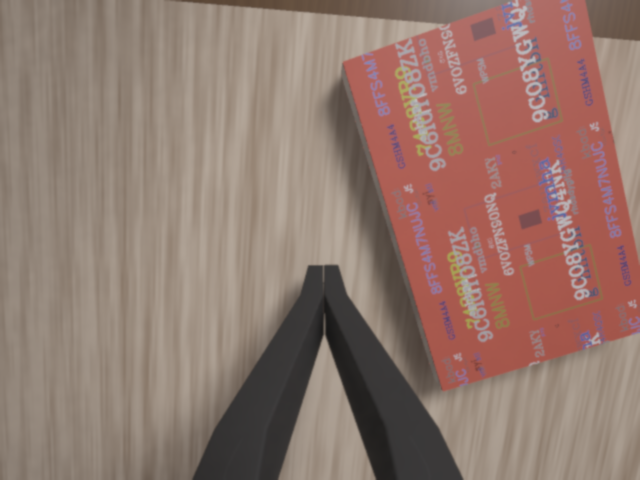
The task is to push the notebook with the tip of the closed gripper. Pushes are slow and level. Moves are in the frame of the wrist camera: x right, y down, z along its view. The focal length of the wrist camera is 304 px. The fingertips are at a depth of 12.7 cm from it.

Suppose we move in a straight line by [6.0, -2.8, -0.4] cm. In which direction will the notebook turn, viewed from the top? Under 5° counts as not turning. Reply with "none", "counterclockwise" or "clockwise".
none

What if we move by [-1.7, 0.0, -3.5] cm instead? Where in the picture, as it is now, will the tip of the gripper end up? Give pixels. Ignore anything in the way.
[269, 301]

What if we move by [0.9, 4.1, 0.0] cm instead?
[345, 384]
